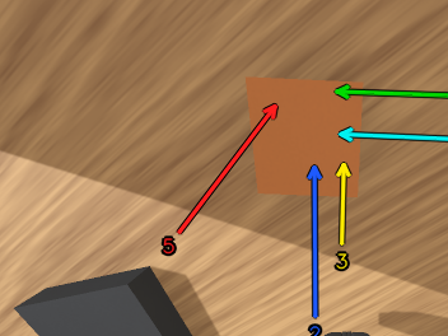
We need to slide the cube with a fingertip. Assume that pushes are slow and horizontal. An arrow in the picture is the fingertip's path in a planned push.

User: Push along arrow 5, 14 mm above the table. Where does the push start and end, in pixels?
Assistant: From (179, 231) to (275, 106)

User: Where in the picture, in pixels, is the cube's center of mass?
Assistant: (312, 136)

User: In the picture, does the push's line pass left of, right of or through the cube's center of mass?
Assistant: Left of it

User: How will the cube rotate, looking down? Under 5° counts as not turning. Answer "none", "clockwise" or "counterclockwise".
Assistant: clockwise
